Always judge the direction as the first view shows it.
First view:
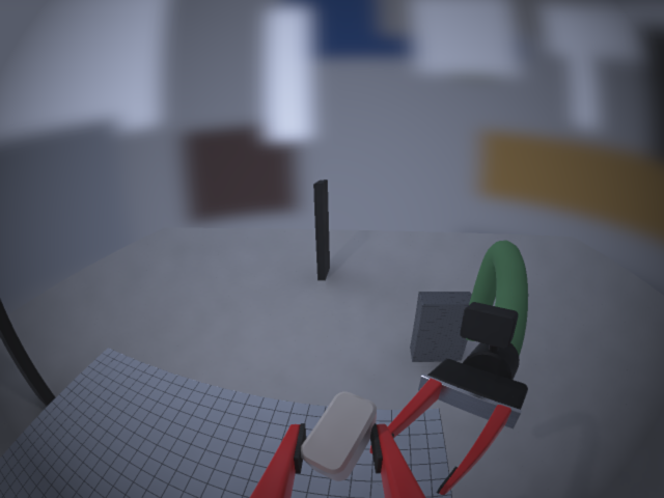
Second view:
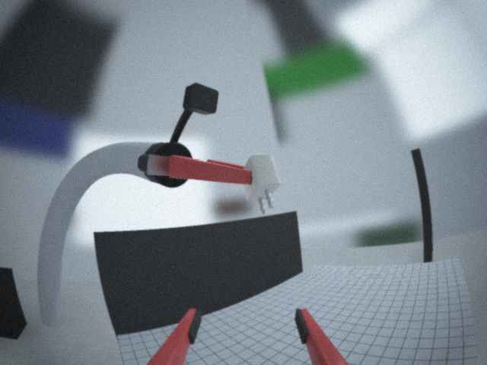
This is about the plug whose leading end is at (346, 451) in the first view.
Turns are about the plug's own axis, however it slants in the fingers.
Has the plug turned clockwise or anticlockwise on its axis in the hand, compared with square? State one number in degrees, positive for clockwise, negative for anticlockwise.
29
